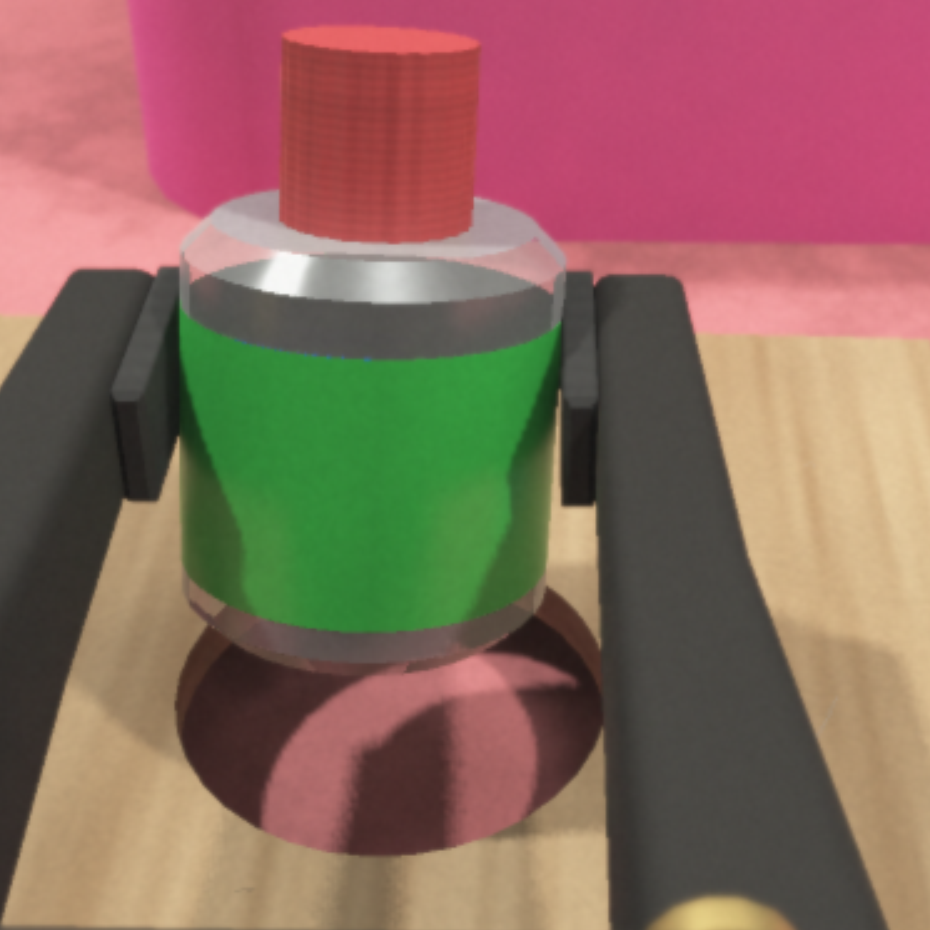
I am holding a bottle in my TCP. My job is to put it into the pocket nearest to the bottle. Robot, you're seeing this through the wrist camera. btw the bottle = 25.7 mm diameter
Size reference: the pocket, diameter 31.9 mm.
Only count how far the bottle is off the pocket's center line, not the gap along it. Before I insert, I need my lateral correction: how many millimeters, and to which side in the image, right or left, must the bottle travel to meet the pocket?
2 mm, right
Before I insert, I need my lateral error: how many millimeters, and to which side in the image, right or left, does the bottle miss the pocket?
2 mm, left
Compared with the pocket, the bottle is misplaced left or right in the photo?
Left
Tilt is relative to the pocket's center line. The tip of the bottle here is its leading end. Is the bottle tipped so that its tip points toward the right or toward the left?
Its tip points toward the left.
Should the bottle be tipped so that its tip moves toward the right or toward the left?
Its tip should move toward the right.
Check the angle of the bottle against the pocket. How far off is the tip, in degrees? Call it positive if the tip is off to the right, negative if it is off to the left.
-4°
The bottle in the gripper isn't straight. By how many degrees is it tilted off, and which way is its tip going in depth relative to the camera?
16°, tip toward the camera
